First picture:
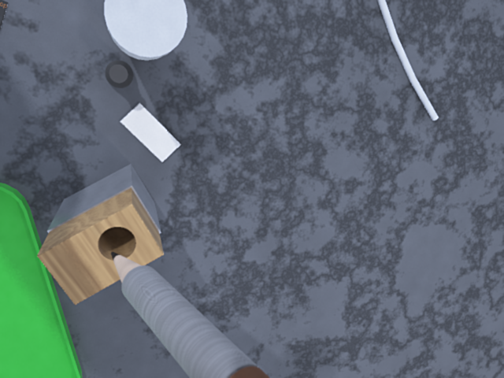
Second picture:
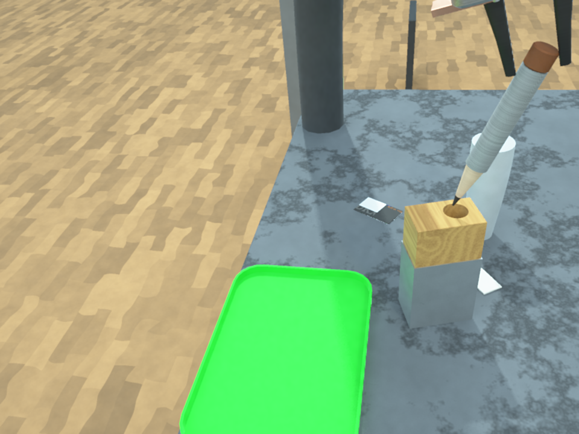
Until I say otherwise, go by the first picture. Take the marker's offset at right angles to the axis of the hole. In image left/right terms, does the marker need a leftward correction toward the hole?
No
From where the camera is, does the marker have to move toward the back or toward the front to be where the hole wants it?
front
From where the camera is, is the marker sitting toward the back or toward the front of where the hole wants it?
back
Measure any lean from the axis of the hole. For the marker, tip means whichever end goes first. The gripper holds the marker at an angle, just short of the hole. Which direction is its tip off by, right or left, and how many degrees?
Left, 19 degrees
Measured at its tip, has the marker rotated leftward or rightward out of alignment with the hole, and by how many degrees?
Leftward, 19°
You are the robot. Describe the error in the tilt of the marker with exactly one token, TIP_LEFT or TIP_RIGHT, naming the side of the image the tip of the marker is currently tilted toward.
TIP_LEFT
